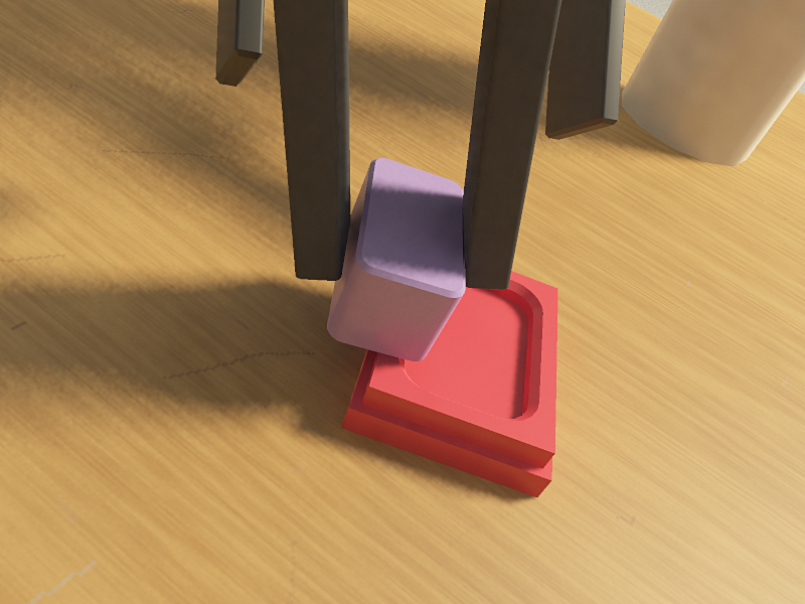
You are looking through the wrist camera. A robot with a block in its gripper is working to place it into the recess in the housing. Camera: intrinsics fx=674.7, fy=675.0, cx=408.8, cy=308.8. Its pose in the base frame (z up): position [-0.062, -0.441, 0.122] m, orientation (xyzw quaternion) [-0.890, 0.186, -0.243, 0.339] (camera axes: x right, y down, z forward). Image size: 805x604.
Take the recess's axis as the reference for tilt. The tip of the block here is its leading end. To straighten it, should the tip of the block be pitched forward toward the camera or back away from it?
The tip should be pitched forward toward the camera.
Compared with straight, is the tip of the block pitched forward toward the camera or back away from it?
The tip is pitched back away from the camera.
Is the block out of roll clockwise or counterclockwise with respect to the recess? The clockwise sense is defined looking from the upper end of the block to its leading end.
Counterclockwise
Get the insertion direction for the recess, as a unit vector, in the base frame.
[0.00, 0.00, -1.00]
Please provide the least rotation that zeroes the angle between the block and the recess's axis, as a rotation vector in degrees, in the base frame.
[-4, 0, 0]
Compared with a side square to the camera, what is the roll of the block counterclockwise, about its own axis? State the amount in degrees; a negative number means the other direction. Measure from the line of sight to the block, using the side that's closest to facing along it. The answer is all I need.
+13
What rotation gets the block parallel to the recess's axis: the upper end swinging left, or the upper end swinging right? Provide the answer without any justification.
Left
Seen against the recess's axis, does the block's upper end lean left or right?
Right
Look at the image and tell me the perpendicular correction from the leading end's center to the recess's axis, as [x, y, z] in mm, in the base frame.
[17.2, -14.5, 0.0]
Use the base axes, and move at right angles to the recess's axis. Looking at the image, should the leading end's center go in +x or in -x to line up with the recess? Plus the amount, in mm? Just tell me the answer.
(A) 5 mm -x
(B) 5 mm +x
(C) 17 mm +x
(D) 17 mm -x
C
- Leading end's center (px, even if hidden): [382, 291]
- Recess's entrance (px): [477, 330]
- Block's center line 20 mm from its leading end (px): [414, 224]
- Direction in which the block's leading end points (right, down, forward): [-0.34, 0.64, 0.69]
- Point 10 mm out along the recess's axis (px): [494, 298]
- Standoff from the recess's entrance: 2 mm
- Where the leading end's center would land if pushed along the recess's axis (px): [380, 296]
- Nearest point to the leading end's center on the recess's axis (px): [479, 325]
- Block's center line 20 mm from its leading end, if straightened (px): [410, 218]
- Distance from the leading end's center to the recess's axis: 22 mm
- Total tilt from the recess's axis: 4°
